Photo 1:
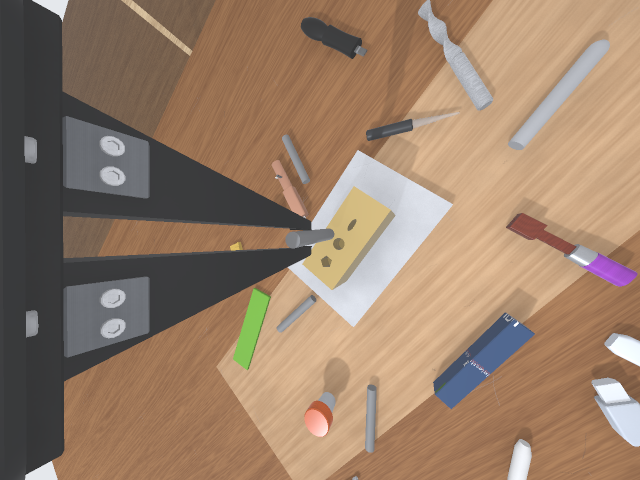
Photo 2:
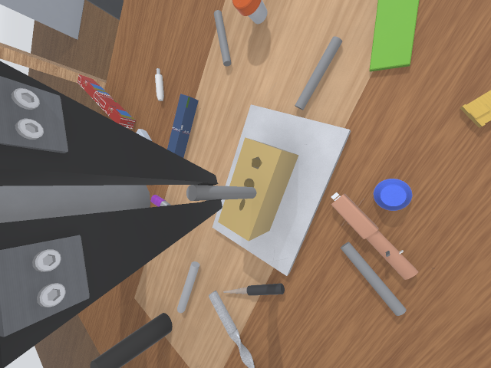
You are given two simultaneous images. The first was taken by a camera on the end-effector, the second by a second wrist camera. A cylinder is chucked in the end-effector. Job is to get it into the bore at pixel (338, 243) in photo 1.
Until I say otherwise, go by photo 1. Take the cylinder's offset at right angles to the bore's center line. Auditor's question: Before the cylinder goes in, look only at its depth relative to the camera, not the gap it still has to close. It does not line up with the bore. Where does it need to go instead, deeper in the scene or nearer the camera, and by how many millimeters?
Nearer the camera, 6 mm
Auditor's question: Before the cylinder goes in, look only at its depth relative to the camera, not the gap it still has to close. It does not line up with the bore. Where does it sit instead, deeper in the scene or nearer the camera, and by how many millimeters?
Deeper in the scene, 6 mm
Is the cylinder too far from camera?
Yes
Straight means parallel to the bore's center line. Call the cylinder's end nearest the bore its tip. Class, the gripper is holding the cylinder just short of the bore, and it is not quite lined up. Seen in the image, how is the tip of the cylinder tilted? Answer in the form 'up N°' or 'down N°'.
up 4°
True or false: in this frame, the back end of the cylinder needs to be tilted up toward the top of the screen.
True
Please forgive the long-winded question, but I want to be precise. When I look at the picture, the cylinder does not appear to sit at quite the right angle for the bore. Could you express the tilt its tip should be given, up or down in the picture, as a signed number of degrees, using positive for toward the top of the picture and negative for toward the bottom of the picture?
-4°
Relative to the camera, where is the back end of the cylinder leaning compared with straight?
Toward the camera
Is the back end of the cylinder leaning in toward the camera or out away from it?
toward
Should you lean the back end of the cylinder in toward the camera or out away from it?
away
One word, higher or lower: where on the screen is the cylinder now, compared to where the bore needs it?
higher
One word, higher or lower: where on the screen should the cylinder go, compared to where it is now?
lower
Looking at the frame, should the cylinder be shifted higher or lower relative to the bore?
Lower
